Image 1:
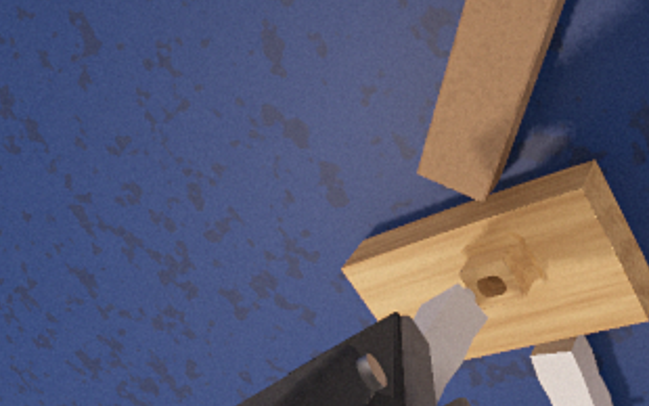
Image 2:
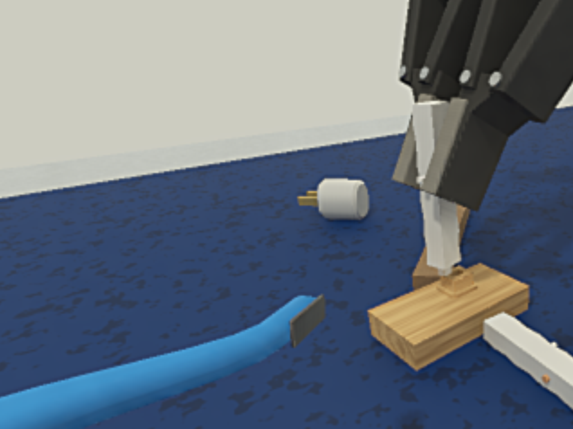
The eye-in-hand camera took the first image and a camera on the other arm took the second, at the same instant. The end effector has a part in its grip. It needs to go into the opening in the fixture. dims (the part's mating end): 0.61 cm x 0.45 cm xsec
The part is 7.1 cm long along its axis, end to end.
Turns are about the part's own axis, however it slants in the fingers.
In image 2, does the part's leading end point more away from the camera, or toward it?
Away
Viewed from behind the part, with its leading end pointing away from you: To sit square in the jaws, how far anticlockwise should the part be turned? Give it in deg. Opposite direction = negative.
-12
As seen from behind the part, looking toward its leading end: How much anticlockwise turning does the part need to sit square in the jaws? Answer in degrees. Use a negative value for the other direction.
-12
